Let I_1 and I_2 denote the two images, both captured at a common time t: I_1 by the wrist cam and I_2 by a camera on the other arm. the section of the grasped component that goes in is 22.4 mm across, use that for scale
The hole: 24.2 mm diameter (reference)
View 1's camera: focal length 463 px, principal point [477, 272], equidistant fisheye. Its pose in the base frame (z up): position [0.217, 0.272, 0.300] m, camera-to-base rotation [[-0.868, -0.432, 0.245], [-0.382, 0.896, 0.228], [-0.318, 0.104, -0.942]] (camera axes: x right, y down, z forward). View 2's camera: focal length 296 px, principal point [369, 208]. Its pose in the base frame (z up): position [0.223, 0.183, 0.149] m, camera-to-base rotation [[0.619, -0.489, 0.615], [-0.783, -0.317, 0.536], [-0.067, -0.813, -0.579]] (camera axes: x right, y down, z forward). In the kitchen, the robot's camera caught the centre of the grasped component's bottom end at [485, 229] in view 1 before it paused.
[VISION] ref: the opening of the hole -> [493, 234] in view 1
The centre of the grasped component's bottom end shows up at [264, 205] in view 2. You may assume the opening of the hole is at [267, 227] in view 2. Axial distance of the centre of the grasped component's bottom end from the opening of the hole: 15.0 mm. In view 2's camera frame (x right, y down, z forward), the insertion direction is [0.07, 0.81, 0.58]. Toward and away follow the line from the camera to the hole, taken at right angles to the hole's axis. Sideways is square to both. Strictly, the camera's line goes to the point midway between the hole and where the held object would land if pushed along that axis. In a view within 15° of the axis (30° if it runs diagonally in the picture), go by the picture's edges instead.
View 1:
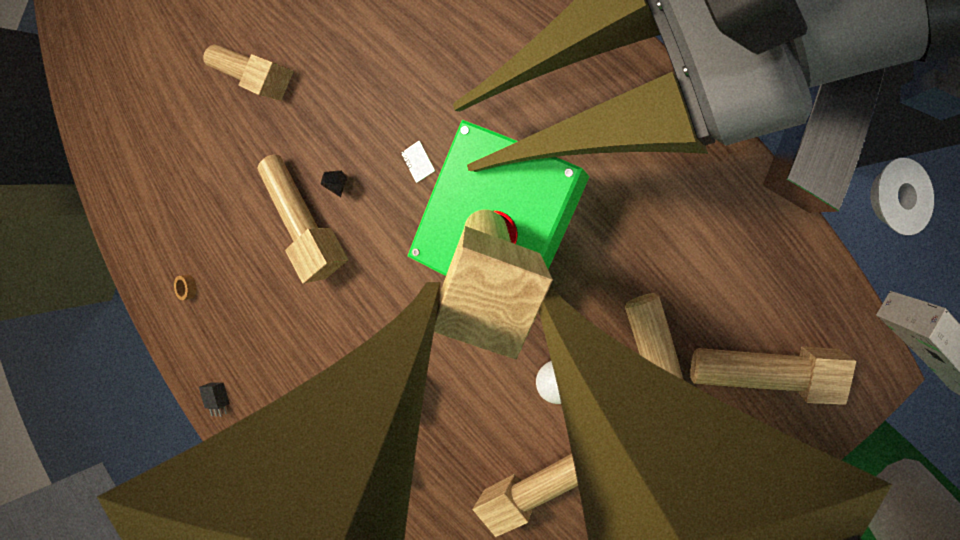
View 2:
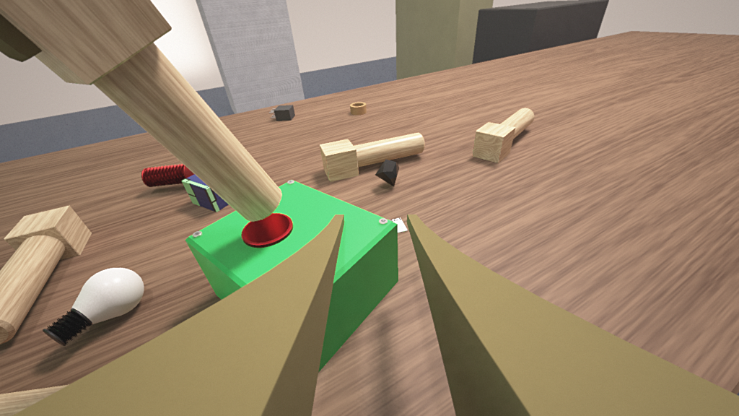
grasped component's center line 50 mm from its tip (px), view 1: [487, 254]
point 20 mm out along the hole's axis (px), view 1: [482, 235]
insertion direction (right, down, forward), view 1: [0.32, -0.10, 0.94]
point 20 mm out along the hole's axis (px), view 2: [256, 196]
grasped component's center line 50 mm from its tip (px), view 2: [187, 127]
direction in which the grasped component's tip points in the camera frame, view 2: [0.33, 0.59, 0.73]
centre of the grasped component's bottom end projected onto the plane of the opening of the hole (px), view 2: [271, 228]
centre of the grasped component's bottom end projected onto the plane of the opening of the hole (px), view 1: [493, 229]

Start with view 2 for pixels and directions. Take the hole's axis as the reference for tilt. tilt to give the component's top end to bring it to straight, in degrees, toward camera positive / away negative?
-6.6°

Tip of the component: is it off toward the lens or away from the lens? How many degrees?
Away from the lens, 6.6°

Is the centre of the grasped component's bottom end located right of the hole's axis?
yes

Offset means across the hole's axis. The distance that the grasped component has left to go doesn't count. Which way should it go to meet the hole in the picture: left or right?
Left

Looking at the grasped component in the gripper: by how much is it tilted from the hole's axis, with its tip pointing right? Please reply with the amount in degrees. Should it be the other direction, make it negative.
20.7

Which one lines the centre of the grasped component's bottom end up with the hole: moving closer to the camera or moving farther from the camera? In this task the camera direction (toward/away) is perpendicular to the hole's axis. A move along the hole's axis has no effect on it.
farther

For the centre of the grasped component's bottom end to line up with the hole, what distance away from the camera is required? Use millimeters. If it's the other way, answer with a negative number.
2

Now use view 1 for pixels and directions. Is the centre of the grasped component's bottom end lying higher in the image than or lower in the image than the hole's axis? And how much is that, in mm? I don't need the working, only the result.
higher, 3 mm

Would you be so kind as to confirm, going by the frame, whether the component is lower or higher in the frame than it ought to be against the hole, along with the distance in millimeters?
Higher, 3 mm

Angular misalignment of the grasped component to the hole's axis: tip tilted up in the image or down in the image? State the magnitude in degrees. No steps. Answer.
up, 12.8°
